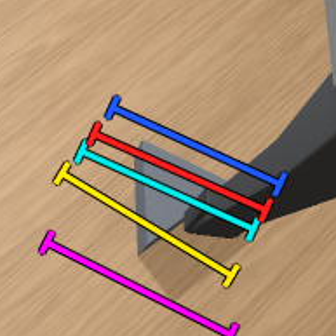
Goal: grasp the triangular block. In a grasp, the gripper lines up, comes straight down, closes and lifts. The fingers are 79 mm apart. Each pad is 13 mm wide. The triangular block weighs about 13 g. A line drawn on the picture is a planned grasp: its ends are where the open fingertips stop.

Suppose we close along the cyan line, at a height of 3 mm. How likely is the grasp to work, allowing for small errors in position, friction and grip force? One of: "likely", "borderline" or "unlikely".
likely
